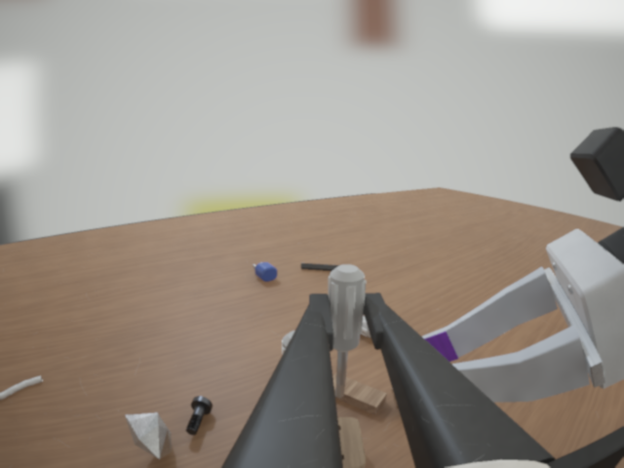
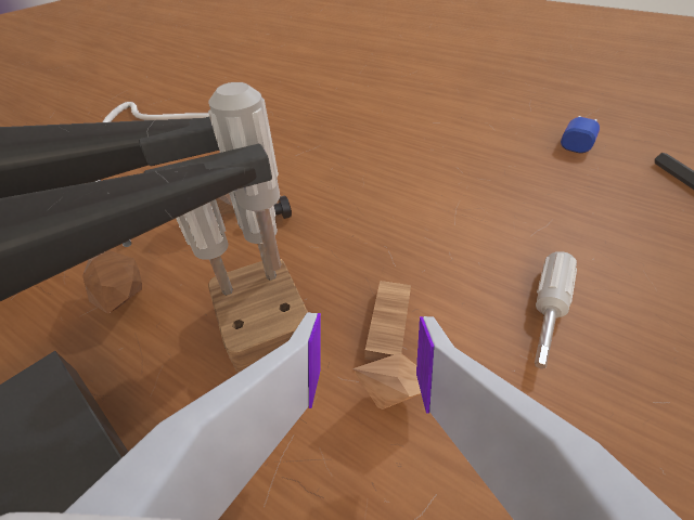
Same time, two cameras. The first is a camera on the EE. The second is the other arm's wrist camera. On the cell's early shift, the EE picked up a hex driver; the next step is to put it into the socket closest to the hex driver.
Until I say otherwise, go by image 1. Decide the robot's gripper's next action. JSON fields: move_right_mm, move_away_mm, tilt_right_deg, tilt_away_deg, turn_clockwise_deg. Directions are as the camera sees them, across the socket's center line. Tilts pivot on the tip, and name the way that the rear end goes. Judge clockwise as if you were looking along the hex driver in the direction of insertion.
{"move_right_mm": 0.0, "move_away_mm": -0.1, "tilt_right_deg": 0, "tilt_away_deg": 0, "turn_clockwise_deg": 0}
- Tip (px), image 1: [339, 395]
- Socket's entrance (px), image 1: [336, 427]
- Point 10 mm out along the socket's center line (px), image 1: [337, 417]
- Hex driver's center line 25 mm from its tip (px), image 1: [342, 360]
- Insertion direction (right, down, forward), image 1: [0.00, 0.96, 0.26]
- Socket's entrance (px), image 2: [284, 307]
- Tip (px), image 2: [275, 266]
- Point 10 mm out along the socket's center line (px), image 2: [281, 294]
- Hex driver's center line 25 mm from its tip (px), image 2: [264, 222]
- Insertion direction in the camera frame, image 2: [0.02, 0.70, 0.72]
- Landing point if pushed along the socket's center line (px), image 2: [284, 307]
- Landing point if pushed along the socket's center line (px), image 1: [336, 427]

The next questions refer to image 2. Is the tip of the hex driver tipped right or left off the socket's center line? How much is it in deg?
0 degrees

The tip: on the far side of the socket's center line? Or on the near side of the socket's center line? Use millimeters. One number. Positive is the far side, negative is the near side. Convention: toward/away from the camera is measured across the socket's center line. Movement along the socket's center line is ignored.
0
